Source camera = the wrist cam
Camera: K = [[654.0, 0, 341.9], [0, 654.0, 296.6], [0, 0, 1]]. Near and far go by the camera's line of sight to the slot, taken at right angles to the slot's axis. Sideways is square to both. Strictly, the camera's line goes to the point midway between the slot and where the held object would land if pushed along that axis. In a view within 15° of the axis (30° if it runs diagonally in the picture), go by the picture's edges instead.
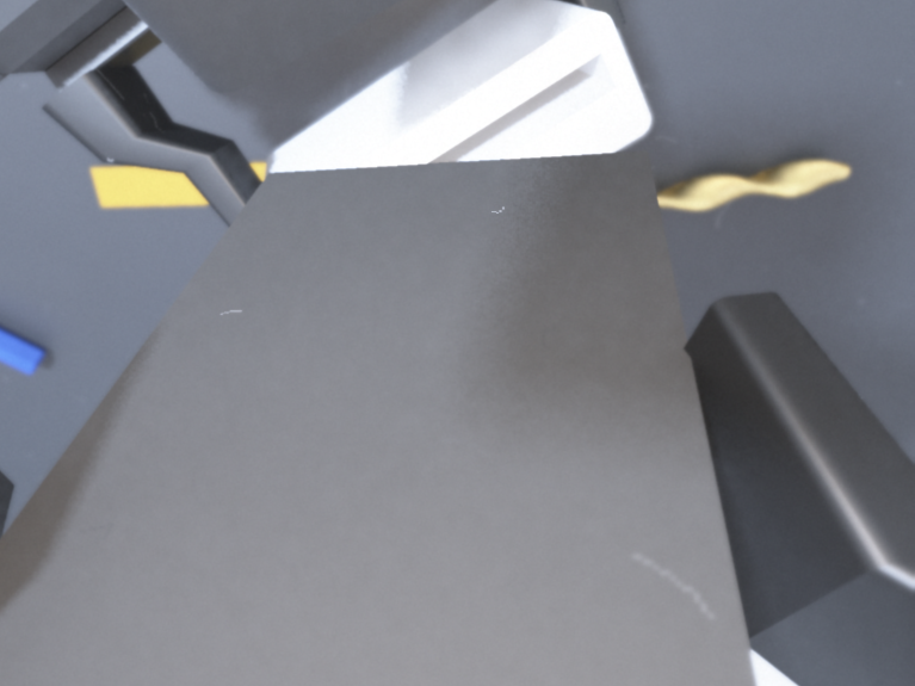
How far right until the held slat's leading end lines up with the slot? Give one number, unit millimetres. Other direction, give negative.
2.3
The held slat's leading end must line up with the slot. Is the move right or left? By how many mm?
2.3 mm right
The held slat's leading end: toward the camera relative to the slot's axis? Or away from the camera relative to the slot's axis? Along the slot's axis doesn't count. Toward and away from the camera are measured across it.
Toward
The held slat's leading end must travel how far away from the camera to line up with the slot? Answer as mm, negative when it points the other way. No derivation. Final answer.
3.7
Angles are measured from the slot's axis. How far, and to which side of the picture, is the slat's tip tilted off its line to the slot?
21° to the right
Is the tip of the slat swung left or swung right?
It's swung right.
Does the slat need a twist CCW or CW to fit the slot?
It needs a 23° twist CCW.
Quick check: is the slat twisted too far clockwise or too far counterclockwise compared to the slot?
clockwise
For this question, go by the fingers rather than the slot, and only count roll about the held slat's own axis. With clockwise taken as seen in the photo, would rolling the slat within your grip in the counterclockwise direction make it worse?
Yes
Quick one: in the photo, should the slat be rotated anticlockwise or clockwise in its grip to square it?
It should be rotated clockwise in its grip.
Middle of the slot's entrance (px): [452, 168]
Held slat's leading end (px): [443, 180]
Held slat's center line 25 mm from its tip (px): [417, 264]
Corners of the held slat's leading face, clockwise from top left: [269, 171], [647, 149], [644, 190], [279, 205]
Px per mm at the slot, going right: 5.5
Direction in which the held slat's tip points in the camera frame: [0.26, -0.61, 0.75]
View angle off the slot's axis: 22 degrees
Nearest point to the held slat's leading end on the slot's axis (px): [465, 190]
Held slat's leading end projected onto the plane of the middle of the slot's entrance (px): [431, 159]
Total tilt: 21 degrees
